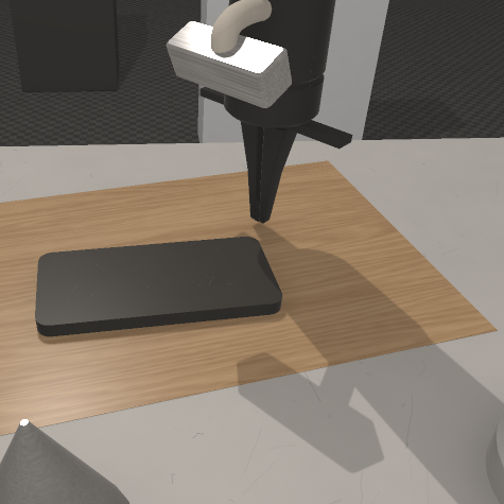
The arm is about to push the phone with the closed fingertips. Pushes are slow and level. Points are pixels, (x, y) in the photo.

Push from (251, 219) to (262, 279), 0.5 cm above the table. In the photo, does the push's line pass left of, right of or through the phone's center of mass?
Right of it

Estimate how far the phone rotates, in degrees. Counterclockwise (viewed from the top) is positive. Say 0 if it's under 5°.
-21
